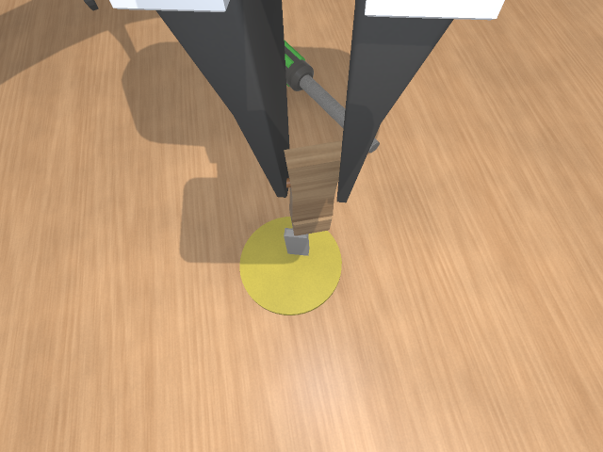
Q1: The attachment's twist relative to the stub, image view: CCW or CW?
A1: CCW
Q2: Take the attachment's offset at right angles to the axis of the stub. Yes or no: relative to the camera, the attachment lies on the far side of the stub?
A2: No
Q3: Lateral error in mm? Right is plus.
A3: 7.0 mm
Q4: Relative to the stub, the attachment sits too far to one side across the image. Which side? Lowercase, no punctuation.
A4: right
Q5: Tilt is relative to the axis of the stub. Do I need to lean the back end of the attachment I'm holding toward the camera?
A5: No.
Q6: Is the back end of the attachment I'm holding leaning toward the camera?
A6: Yes.
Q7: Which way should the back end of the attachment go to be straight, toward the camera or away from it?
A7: Away from the camera, by 5°.
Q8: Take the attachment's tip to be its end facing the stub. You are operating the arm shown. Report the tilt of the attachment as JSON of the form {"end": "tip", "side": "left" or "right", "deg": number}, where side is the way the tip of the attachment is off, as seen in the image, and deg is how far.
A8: {"end": "tip", "side": "left", "deg": 2}
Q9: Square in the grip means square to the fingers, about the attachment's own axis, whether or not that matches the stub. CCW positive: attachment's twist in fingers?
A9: +17°
